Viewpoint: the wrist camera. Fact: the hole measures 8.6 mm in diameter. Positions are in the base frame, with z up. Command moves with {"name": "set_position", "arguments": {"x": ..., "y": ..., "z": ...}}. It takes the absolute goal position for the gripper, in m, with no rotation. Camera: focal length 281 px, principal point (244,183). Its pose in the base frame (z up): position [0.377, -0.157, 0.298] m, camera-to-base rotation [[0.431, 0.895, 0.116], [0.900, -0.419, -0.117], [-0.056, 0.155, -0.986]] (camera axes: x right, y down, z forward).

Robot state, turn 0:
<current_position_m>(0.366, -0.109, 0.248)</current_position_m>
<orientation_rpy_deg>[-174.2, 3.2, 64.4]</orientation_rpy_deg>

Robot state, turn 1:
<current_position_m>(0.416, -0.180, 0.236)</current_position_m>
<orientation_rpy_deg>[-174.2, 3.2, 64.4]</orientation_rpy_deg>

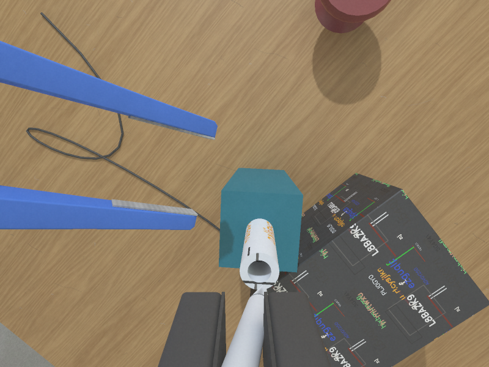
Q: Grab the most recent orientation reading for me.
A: [-174.2, 3.2, 64.4]
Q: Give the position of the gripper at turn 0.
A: (0.366, -0.109, 0.248)
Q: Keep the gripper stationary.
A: {"name": "set_position", "arguments": {"x": 0.416, "y": -0.180, "z": 0.236}}
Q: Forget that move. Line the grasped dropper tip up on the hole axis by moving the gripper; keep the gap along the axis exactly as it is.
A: {"name": "set_position", "arguments": {"x": 0.411, "y": -0.179, "z": 0.236}}
